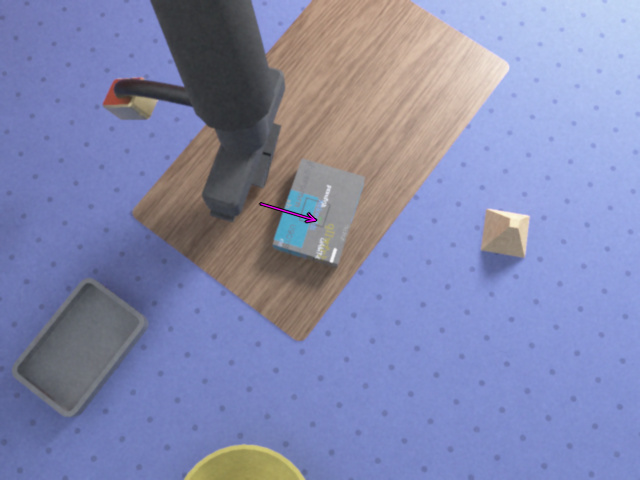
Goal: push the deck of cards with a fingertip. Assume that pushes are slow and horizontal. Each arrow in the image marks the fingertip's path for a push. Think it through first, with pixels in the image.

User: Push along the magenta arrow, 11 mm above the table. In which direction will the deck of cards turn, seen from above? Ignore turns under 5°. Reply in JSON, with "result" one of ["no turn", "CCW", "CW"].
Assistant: Center of mass: (319, 212)
Path: (260, 203) to (315, 220)
Looking along the push, its line passes 8 mm right of the center of mass.
Pushing on the right turns it counterclockwise.
Answer: {"result": "CCW"}
